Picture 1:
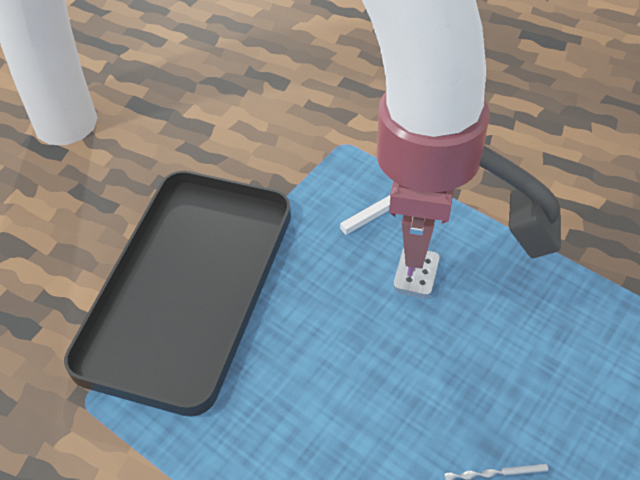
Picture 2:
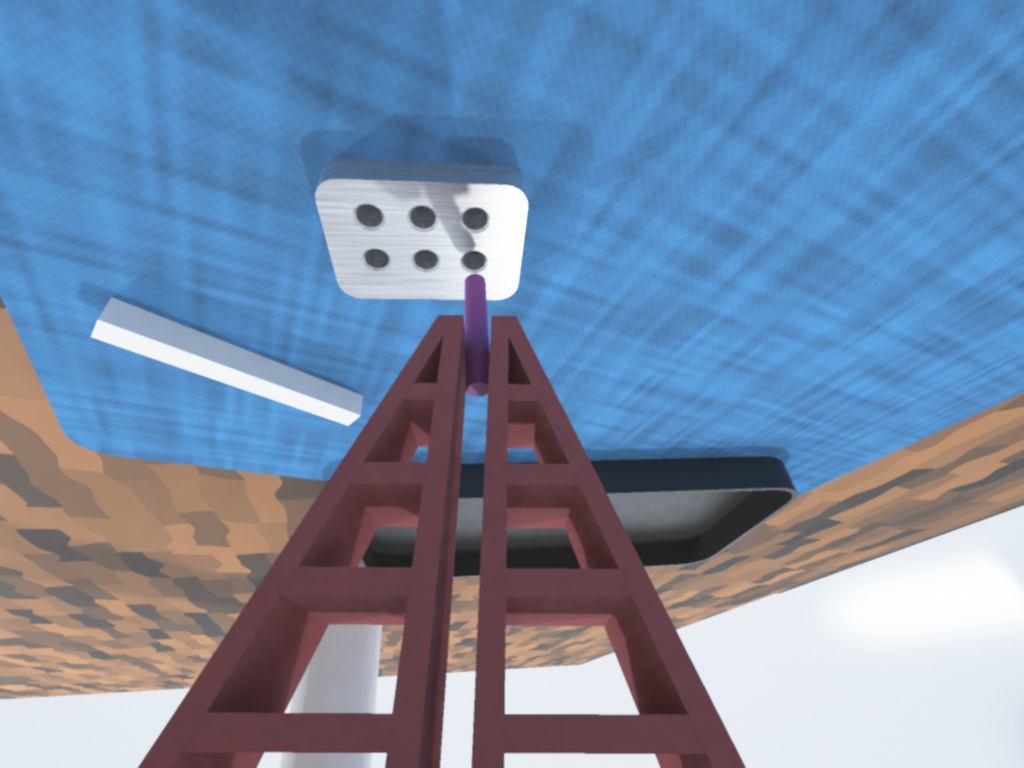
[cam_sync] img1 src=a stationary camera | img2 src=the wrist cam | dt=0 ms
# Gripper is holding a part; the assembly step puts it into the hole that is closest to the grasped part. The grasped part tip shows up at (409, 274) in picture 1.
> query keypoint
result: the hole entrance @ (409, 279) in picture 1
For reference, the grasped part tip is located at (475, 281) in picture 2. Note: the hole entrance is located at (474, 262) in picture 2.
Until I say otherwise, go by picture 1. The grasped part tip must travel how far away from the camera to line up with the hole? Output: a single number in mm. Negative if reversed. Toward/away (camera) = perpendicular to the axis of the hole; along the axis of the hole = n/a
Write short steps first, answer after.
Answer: Picture 1: tip at (409, 274), hole at (409, 279)
Picture 2: tip at (475, 281), hole at (474, 262)
Let g be the gap along the axis, d the offset away from picture 1's camera, and s the offset to the right in picture 1
s ≈ -0.2 mm
In picture 1 it looks 3.8 mm out along the axis: 0.56 g + 0.83 d = 3.8
In picture 2 it looks 0.0 mm across the axis (right is positive): -1.0 d - 0.05 s = 0.0
Solving: g = 6.8 mm, d = 0.0 mm
Answer: 0.0

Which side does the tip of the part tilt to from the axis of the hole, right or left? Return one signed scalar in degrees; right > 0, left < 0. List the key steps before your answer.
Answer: Tip at (409, 274)
10 mm back along its center line: (411, 267)
If it were straight, that would be at (410, 267)
The difference has a component of 0.5 px right
At about 1.2 px/mm, that's 0.5 / 1.2 = 0.4 mm
Its tail end leans asin(0.4 / 10) = 2° that way, so its tip points left
Answer: -2

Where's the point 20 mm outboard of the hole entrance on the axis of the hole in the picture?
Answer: (411, 265)

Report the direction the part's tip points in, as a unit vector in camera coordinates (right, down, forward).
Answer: [-0.03, 0.60, 0.80]

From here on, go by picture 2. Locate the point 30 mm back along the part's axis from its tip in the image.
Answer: (478, 379)

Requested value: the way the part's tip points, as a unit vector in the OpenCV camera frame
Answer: [-0.07, -0.78, 0.63]

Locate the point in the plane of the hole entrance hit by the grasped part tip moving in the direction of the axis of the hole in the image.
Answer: (474, 262)

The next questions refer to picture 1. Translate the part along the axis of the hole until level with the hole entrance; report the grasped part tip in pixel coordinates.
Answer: (409, 279)

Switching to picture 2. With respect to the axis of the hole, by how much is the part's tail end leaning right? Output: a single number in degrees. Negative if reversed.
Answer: -1
